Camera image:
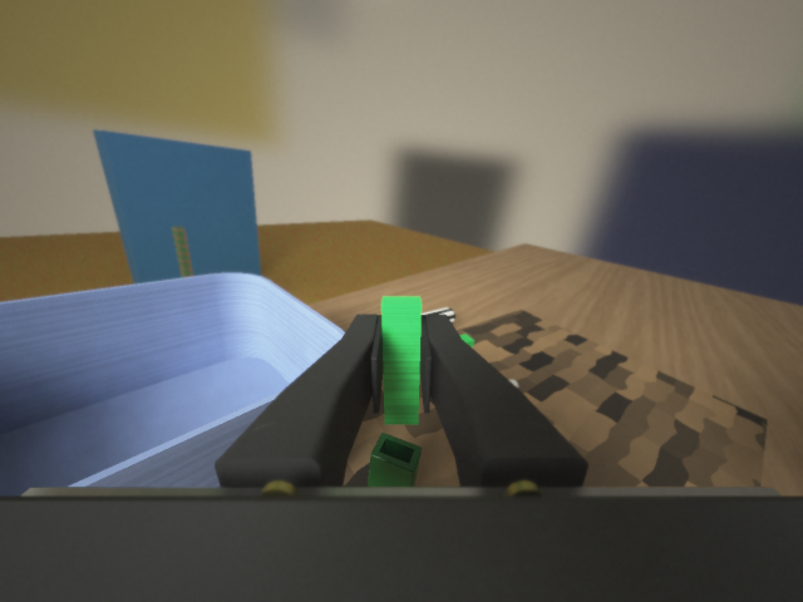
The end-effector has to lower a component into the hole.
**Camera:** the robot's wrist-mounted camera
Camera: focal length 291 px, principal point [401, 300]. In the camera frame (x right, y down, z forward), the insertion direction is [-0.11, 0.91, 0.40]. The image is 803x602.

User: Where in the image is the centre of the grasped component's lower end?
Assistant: [401, 418]

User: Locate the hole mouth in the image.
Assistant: [397, 450]

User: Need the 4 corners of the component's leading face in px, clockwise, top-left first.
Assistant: [385, 411], [417, 411], [418, 424], [384, 424]

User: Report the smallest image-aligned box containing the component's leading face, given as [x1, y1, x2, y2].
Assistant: [384, 411, 418, 424]

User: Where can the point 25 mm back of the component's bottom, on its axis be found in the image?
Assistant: [401, 363]

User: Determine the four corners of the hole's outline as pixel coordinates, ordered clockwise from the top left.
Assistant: [385, 438], [414, 449], [409, 463], [379, 451]

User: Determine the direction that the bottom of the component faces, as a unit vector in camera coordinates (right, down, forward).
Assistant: [0.00, 0.94, 0.35]

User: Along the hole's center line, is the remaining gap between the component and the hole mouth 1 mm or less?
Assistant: No

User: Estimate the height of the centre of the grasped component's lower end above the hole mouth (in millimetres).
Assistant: 21.1

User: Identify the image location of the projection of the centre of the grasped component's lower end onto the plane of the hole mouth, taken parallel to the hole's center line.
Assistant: [395, 455]

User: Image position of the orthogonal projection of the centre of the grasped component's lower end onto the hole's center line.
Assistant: [402, 413]

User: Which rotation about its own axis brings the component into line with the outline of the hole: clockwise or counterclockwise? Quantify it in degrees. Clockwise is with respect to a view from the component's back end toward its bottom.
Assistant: 19° clockwise

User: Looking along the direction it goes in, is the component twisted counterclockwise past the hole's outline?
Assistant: Yes.

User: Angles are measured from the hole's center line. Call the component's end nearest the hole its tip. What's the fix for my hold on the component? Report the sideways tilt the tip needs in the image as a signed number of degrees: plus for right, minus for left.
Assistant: -7°

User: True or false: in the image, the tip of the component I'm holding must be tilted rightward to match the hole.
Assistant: False

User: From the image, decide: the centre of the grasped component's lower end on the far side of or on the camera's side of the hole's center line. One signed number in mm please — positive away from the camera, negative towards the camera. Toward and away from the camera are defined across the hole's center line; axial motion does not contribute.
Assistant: -2.4

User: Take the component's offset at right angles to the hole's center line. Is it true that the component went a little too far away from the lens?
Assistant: No

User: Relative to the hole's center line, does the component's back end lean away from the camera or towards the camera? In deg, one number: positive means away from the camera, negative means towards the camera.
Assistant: 2

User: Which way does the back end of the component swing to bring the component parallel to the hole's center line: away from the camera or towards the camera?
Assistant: Towards
